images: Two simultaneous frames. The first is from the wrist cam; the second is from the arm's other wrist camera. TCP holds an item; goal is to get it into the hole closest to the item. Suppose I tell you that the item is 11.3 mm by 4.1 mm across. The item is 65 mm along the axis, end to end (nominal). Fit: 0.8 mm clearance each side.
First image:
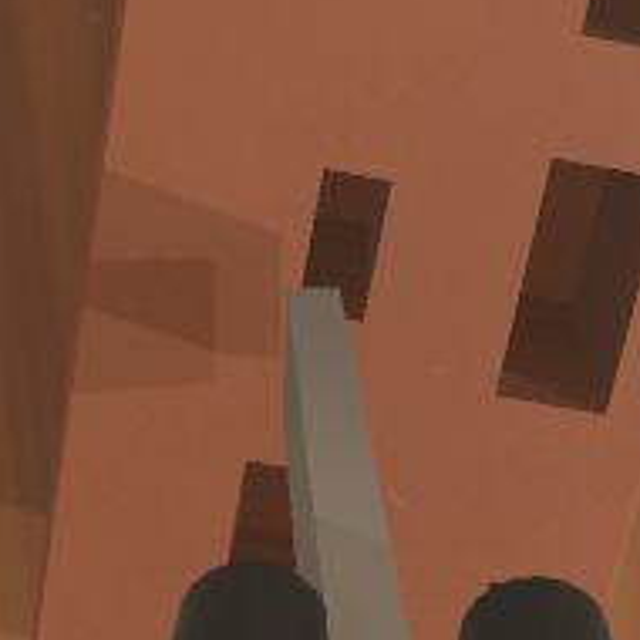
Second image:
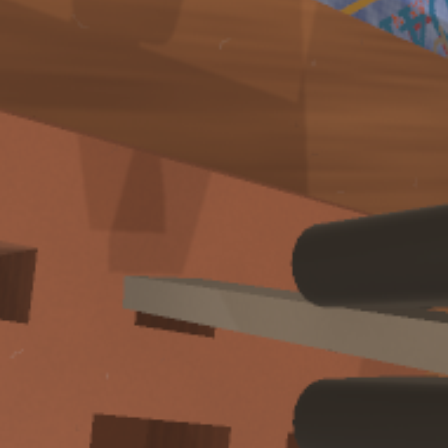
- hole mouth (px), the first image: [343, 246]
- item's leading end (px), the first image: [310, 350]
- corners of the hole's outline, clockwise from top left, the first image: [323, 168], [392, 181], [363, 322], [296, 310]
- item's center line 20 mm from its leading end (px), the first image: [329, 486]
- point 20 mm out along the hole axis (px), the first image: [332, 352]
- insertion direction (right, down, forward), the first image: [0.02, -0.29, 0.96]
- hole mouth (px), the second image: [177, 311]
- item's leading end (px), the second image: [161, 292]
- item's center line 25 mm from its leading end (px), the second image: [272, 311]
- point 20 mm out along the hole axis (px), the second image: [262, 306]
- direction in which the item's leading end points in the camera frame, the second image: [-0.60, -0.13, 0.79]
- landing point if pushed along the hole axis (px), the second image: [136, 294]
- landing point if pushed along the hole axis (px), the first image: [315, 315]
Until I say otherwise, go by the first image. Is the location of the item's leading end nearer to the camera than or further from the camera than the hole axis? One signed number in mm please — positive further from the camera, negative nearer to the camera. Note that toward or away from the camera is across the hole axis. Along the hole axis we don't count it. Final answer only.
+7
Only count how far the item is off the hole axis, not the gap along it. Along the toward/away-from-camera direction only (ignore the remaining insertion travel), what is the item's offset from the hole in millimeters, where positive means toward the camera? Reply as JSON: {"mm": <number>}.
{"mm": -7}
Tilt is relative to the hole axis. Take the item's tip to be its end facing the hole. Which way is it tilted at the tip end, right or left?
left
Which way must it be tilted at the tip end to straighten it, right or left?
right
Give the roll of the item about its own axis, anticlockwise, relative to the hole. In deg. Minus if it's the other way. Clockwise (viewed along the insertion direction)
+7.9
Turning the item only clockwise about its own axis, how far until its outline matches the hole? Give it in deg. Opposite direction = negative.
+7.9
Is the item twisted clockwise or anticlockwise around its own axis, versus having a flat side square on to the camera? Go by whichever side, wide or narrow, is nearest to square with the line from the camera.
clockwise
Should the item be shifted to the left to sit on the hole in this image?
No
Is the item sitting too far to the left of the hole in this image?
Yes
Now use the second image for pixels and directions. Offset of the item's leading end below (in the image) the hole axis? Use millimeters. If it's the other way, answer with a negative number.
-3
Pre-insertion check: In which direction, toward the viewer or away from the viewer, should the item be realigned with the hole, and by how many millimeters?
Away from the viewer, 6 mm
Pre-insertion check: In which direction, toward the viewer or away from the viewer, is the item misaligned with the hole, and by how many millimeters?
Toward the viewer, 6 mm
